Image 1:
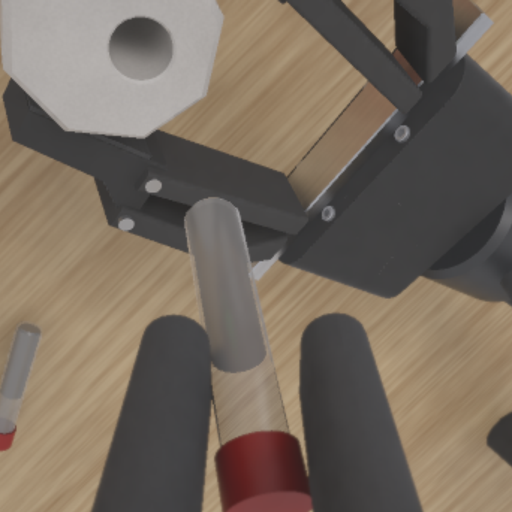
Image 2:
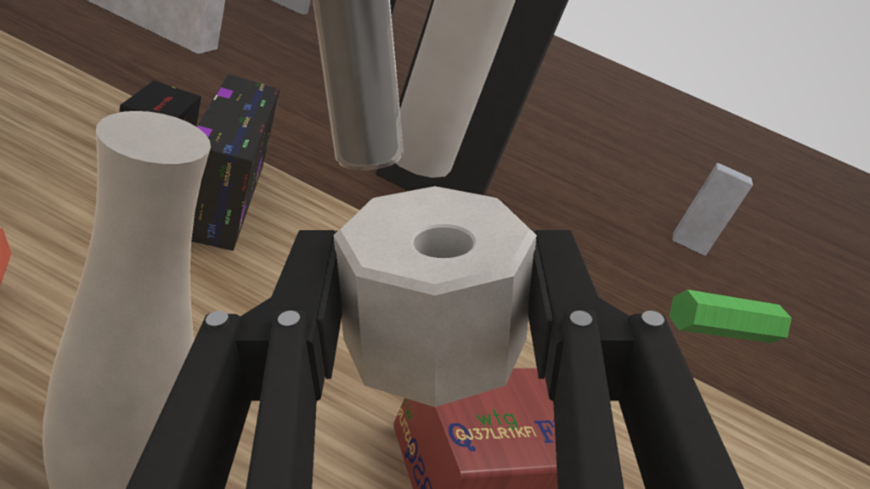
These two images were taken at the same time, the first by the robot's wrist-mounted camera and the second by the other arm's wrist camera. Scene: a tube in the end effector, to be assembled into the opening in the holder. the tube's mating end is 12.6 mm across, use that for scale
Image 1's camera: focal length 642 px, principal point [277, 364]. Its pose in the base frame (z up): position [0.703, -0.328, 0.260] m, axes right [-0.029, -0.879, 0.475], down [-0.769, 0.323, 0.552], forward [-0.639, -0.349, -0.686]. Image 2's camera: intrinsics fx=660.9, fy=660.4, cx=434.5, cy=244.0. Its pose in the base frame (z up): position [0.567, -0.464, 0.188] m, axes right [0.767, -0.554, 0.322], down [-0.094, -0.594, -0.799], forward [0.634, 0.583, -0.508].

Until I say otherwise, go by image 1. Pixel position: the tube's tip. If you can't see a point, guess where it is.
[211, 217]
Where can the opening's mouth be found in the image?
[141, 51]
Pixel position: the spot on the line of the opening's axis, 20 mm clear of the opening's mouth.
[158, 101]
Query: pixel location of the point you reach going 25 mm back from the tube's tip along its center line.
[227, 299]
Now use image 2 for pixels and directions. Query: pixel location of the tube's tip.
[370, 159]
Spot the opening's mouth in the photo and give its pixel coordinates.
[443, 240]
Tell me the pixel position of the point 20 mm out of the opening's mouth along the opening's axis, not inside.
[443, 162]
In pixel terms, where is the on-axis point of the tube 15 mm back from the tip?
[360, 77]
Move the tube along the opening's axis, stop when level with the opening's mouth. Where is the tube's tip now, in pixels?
[377, 291]
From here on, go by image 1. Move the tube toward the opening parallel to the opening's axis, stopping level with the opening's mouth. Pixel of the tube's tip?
[184, 139]
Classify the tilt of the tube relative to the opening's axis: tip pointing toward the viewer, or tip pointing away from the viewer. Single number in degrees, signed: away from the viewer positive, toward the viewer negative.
+0.9
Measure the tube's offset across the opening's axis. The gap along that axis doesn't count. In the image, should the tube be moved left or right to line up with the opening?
Left
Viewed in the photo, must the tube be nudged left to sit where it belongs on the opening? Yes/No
Yes
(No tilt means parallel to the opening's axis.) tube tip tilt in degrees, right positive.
5.7
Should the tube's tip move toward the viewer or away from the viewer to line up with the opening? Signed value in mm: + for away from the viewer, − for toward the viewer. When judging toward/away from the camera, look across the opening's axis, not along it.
-24.7
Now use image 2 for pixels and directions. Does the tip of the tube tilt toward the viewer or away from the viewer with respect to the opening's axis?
toward
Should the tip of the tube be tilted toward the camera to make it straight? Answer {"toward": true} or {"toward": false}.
{"toward": false}
